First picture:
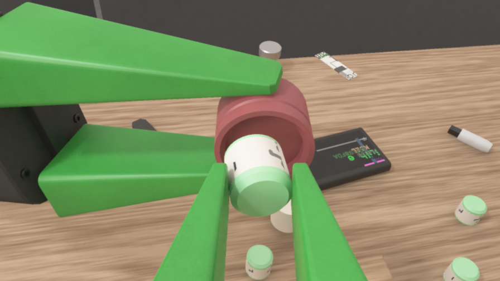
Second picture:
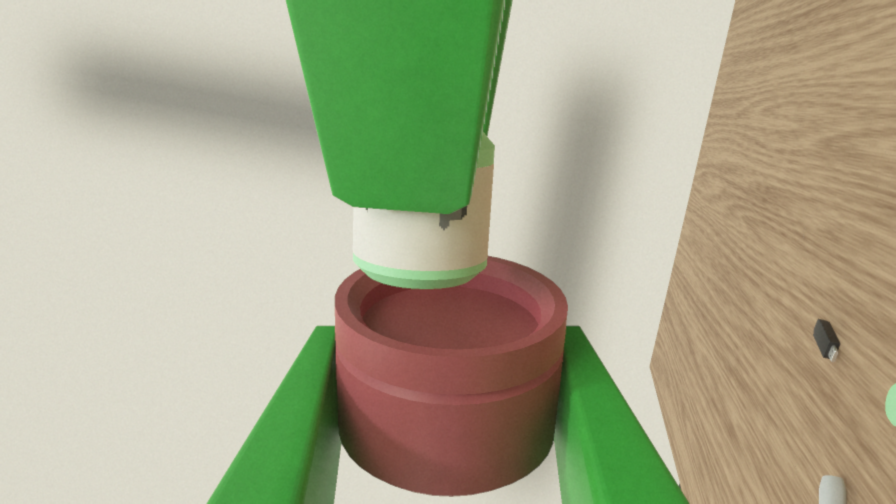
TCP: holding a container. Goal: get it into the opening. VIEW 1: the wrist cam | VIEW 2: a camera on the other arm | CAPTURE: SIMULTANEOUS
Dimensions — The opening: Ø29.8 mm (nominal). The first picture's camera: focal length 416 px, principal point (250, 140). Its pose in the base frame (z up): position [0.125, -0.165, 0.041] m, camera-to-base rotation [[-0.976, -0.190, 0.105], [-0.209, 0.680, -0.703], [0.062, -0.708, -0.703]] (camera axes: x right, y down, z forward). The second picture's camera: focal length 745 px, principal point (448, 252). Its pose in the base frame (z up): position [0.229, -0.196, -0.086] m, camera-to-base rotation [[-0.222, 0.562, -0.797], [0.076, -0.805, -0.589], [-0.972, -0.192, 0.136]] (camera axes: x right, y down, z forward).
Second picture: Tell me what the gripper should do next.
Swing the container's rear end 8° toward the camera, pivoting on its leading end. Shift the container 5.2 mm right and 4.0 mm away from the camera. Then push it straight in.
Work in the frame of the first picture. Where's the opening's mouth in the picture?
(264, 151)
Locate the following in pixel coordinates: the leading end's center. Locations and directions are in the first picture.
(252, 153)
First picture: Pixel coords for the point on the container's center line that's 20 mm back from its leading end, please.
(261, 194)
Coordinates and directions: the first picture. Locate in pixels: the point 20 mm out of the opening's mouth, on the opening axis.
(266, 190)
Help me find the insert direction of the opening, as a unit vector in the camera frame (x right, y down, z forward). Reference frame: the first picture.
[-0.01, -0.64, 0.77]
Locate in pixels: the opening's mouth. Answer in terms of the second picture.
(451, 296)
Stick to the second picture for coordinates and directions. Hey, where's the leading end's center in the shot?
(419, 272)
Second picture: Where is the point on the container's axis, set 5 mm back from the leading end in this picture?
(420, 241)
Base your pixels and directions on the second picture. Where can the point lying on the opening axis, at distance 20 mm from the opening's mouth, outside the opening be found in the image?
(455, 179)
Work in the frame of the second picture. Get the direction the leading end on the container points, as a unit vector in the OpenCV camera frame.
[-0.05, 0.96, 0.26]
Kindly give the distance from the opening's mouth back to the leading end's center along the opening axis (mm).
6.1 mm
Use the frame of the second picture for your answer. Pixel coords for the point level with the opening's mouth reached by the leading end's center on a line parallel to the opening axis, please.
(418, 306)
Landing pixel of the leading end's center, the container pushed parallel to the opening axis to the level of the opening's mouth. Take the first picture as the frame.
(252, 142)
